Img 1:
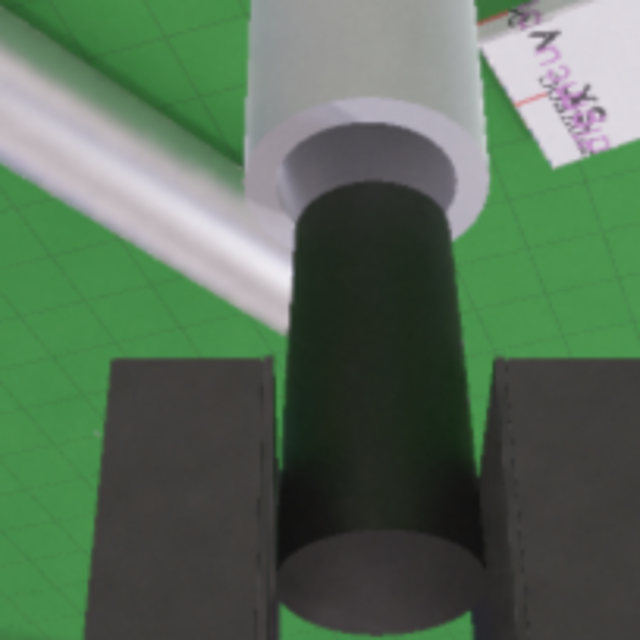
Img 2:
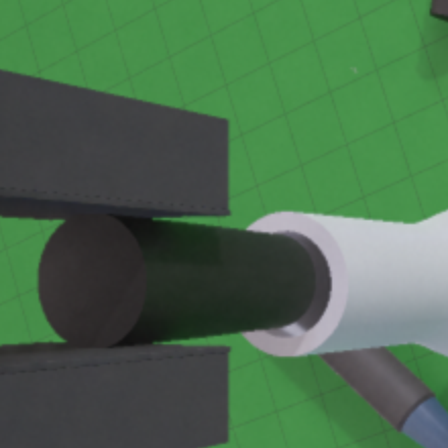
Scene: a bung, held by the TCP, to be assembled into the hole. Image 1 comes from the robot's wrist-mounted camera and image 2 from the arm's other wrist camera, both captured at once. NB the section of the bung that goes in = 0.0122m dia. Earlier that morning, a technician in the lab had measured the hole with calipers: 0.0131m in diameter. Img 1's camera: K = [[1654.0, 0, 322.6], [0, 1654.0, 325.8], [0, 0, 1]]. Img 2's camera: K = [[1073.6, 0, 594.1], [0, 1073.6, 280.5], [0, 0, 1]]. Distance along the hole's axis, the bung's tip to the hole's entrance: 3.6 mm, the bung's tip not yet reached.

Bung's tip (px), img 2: (275, 281)
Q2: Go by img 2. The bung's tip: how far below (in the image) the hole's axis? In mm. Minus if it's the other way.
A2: 0
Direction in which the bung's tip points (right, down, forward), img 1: [0.00, -0.78, 0.62]
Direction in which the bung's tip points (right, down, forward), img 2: [0.33, 0.00, 0.95]
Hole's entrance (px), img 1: (366, 186)
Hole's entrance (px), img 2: (285, 284)
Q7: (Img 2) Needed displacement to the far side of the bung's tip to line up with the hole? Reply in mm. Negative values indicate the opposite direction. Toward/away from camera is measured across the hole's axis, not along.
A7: 1
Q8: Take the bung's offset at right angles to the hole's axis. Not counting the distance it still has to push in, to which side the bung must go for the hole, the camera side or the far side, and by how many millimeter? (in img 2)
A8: To the far side, 1 mm.
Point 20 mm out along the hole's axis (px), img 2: (170, 284)
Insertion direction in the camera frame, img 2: [0.33, 0.00, 0.95]
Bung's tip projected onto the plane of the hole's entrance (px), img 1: (371, 197)
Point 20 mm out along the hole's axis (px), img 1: (371, 413)
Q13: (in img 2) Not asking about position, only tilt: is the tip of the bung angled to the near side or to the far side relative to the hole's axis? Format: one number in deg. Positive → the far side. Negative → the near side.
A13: 0
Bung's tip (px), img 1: (372, 234)
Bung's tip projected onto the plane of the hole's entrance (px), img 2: (293, 281)
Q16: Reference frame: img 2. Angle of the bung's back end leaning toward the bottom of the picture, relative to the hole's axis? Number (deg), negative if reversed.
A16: 0
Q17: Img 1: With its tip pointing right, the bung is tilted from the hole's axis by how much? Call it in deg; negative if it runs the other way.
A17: 0
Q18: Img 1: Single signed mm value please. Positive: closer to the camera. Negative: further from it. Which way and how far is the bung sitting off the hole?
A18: -1
